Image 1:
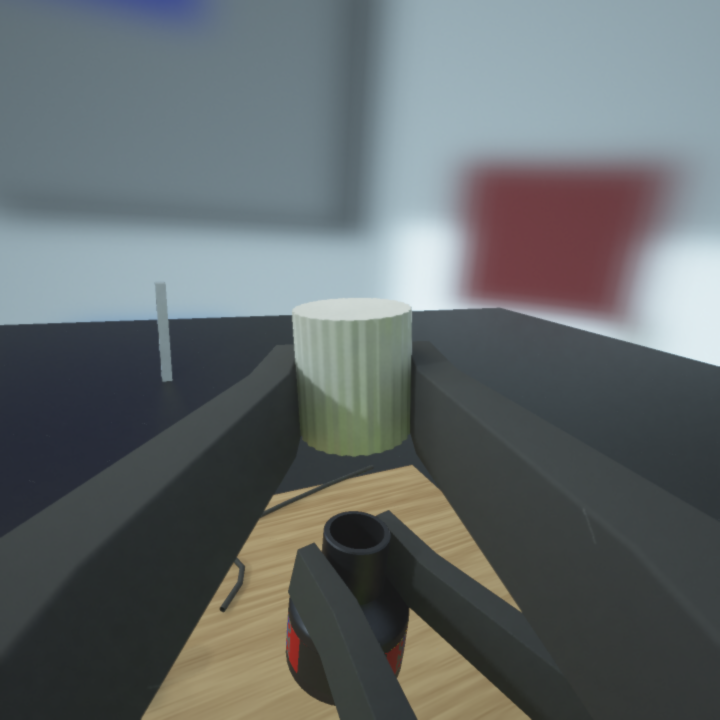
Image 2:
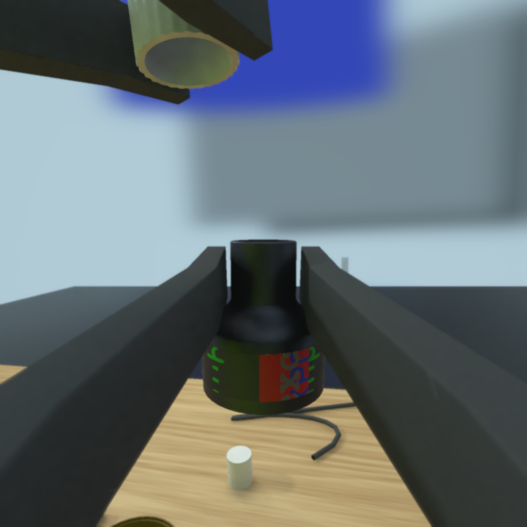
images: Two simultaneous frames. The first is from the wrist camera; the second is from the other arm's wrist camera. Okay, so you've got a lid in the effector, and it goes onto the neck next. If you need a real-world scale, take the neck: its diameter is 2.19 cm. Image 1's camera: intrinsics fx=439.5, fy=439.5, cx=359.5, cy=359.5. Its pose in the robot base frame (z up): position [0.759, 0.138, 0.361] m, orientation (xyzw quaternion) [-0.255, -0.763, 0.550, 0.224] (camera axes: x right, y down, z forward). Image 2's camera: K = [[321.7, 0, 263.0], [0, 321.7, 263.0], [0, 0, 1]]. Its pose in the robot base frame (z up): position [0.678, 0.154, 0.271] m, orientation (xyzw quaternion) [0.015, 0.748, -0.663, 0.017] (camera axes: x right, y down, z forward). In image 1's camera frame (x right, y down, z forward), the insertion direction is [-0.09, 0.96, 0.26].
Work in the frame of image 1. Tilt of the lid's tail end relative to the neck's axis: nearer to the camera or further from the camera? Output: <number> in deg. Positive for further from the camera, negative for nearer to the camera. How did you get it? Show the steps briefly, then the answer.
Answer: If it were straight, the lid would be seen about 66° from end-on
It's seen about 64° from end-on
Its tail end leans 66 - 64 = 2° nearer to the camera, so its leading end points further from the camera
Answer: -2
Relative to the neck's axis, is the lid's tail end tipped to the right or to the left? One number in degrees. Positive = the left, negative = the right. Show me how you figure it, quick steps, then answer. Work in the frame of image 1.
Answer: Leading end at (355, 428)
20 mm back along its center line: (353, 349)
If it were straight, that would be at (363, 348)
The difference has a component of 9.9 px to the left
At about 4.35 px/mm, that's 9.9 / 4.35 = 2.3 mm
Its tail end leans asin(2.3 / 20) = 7° that way, so its leading end points to the right
Answer: 7
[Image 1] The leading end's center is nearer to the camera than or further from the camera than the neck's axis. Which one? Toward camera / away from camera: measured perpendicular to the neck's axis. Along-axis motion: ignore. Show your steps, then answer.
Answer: Image 1: leading end at (355, 428), neck at (357, 530)
Image 2: leading end at (189, 64), neck at (263, 240)
Let g be the gap along the axis, d the offset away from image 1's camera, and s the offset to the right in image 1
s ≈ -3.4 mm
In image 1 it looks 22.9 mm out along the axis: 0.8 g + 0.59 d + 0.01 s = 22.9
In image 2 it looks 46.1 mm out along the axis: 1.0 g + 0.03 d - 0.03 s = 46.1
Solving: g = 46.7 mm, d = -24.5 mm
Answer: nearer
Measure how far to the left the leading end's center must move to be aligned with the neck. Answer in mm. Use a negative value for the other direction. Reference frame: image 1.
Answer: -3.4
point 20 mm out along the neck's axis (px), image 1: (363, 475)
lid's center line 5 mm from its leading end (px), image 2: (186, 44)
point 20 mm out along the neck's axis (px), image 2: (263, 178)
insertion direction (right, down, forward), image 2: [0.00, 0.99, 0.12]
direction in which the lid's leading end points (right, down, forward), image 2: [0.11, 0.99, 0.07]
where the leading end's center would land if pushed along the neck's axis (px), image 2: (193, 243)
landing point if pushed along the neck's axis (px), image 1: (339, 587)
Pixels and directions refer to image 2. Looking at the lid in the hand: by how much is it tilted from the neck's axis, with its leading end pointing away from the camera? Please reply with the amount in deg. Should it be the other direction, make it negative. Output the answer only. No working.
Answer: -3
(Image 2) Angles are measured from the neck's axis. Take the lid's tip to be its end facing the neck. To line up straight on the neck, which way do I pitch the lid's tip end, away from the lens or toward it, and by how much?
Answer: Away from the lens, 3°
